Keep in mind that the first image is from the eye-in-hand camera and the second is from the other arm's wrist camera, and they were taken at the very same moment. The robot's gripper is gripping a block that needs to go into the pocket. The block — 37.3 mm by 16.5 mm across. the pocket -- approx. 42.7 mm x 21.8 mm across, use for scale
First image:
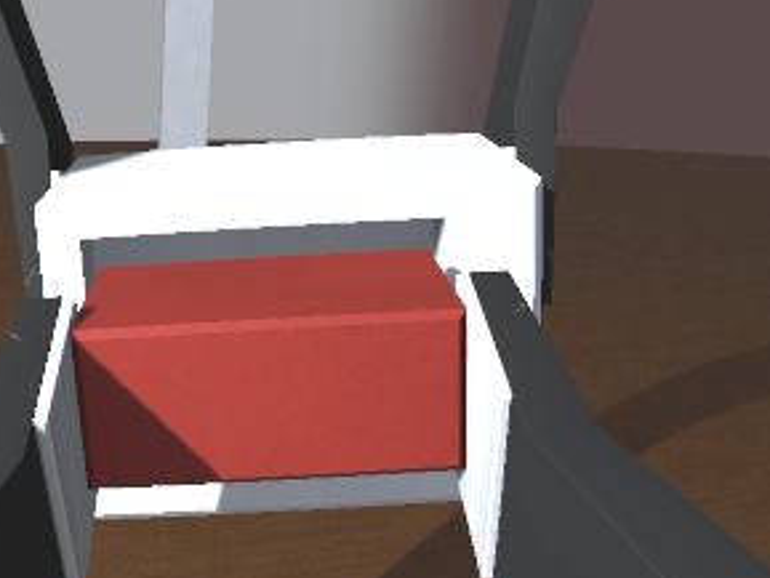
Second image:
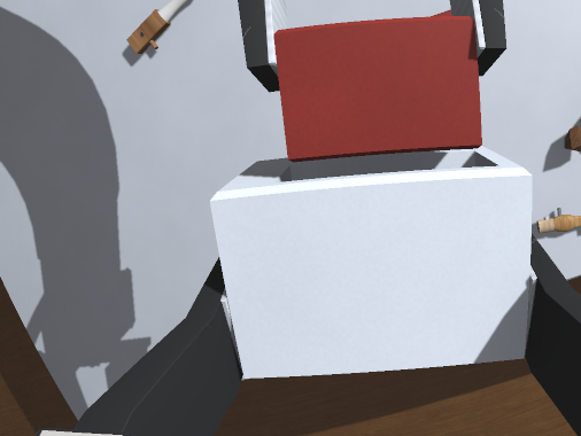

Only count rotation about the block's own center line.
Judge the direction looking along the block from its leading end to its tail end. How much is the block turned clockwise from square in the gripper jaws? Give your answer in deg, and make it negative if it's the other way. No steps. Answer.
0
